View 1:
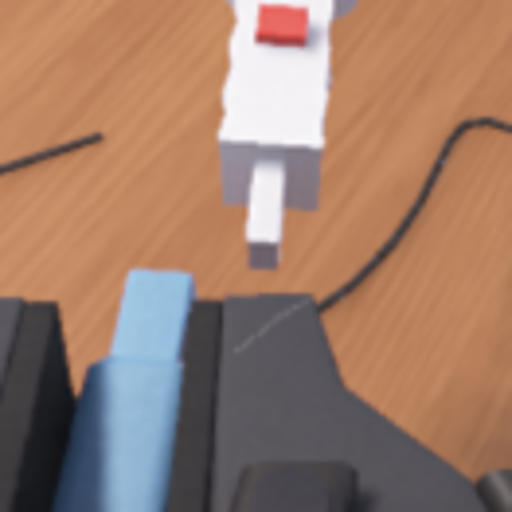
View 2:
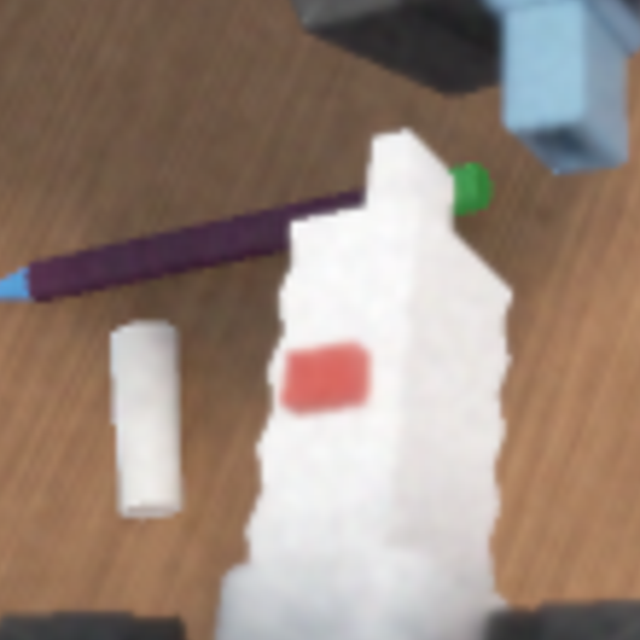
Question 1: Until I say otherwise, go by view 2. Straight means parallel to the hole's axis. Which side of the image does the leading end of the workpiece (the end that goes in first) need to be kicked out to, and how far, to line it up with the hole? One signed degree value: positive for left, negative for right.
3°
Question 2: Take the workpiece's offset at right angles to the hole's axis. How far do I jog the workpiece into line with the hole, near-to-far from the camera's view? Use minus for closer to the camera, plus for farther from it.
+1.6 mm
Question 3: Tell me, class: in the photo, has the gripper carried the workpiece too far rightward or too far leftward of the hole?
It has carried it too far leftward.
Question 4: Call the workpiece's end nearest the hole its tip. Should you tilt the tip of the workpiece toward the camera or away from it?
toward
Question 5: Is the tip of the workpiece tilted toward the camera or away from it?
away
